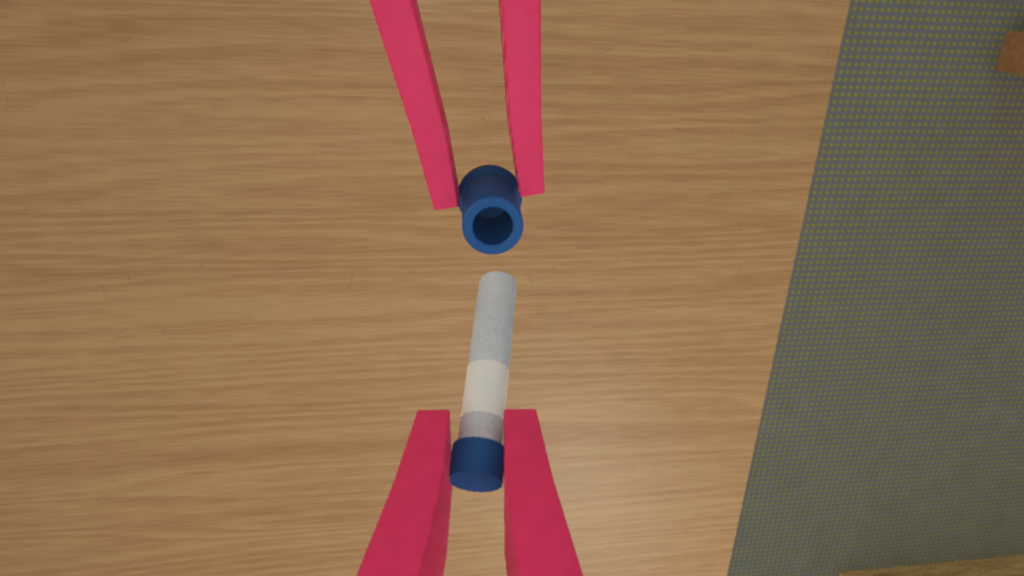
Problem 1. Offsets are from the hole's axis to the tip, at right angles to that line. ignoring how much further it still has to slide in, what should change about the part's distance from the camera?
make it closer

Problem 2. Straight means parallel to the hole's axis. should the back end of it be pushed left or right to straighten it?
right

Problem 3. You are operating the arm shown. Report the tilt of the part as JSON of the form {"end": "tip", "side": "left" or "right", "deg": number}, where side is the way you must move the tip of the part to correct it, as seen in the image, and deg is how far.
{"end": "tip", "side": "left", "deg": 10}

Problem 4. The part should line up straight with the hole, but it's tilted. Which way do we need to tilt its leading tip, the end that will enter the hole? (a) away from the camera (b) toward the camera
a
